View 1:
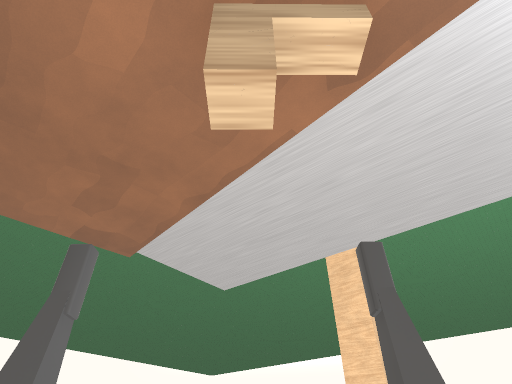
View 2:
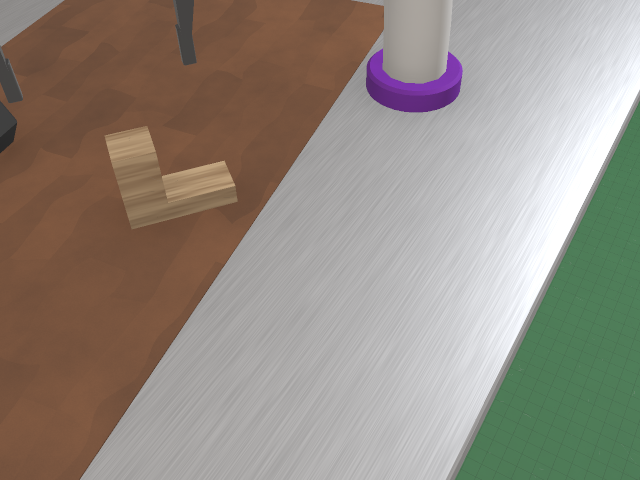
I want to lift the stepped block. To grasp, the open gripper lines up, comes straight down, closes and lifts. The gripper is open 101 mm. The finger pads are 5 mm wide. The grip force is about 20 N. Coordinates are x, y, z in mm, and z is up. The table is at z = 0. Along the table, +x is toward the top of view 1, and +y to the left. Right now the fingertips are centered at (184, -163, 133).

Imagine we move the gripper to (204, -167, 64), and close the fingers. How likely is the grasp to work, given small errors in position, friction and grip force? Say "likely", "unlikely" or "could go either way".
could go either way
